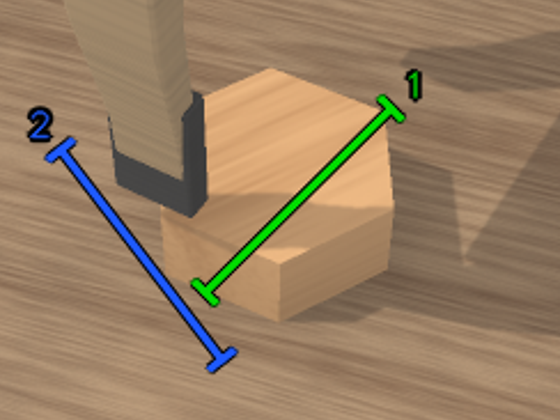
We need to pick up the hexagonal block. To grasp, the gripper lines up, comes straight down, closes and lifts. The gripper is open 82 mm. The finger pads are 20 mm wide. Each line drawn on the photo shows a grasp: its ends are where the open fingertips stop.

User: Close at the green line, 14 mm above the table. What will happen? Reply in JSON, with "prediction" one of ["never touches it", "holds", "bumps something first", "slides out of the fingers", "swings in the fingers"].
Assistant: {"prediction": "holds"}
